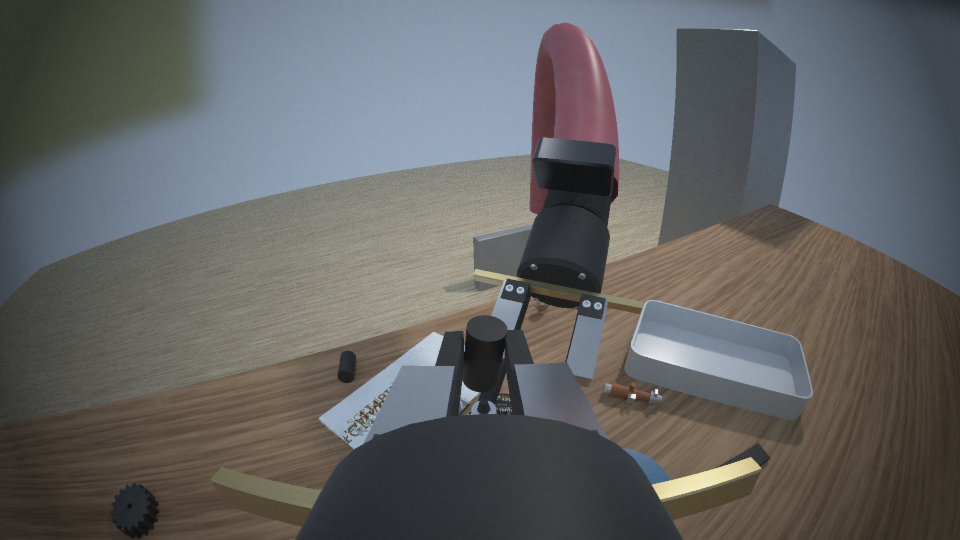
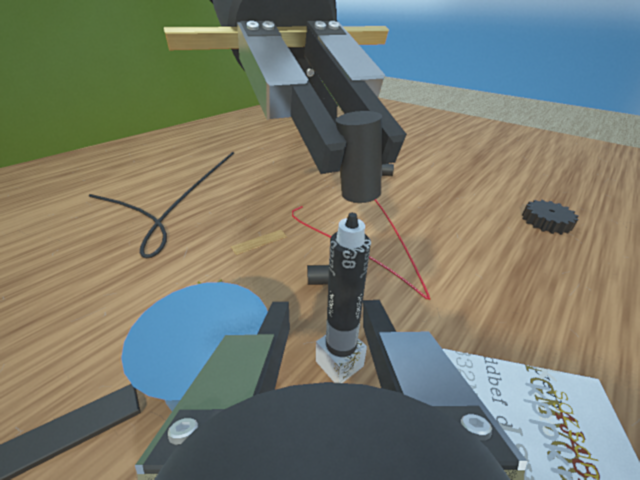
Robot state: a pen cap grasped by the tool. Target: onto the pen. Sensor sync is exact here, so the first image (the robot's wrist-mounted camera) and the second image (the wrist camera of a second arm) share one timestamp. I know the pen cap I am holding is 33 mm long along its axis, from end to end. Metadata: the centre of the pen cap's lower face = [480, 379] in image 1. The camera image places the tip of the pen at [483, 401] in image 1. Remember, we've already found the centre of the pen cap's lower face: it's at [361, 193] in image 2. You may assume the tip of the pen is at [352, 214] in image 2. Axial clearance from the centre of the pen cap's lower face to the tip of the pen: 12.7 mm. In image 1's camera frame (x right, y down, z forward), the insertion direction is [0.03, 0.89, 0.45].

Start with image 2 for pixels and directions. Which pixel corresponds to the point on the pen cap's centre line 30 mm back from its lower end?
[358, 125]

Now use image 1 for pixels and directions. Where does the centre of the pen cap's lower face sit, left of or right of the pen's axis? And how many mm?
left, 1.4 mm

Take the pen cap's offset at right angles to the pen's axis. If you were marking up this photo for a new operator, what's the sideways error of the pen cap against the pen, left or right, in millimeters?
Left, 1.4 mm

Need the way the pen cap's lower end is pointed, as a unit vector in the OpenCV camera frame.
[-0.09, 0.87, 0.49]

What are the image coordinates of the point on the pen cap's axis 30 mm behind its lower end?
[486, 332]

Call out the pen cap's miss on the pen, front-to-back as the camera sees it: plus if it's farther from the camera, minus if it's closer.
+3.6 mm

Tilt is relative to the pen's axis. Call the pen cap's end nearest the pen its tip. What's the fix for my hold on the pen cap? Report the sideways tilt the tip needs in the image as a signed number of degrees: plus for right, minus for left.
6°

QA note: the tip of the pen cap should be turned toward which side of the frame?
Right

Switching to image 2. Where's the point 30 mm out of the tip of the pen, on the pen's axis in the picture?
[358, 153]

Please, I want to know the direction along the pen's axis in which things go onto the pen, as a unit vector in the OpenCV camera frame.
[-0.01, 0.80, 0.60]

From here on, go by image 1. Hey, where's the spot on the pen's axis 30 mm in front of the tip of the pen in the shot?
[482, 357]

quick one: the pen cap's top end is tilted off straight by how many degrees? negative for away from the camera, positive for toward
+3°

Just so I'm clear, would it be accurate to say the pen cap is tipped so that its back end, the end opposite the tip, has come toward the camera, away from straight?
Yes

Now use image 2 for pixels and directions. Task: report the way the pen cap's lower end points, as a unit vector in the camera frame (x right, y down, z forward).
[0.11, 0.80, 0.59]

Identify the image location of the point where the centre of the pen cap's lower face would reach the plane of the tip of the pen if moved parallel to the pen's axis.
[358, 217]

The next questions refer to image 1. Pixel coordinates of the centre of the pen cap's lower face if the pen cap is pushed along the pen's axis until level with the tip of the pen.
[480, 396]
